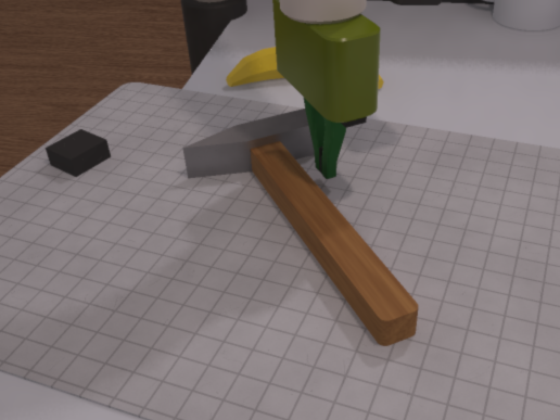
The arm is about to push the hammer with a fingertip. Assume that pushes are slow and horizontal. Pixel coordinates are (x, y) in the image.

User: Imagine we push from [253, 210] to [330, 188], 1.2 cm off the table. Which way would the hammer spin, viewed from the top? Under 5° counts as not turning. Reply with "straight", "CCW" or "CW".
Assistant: CCW
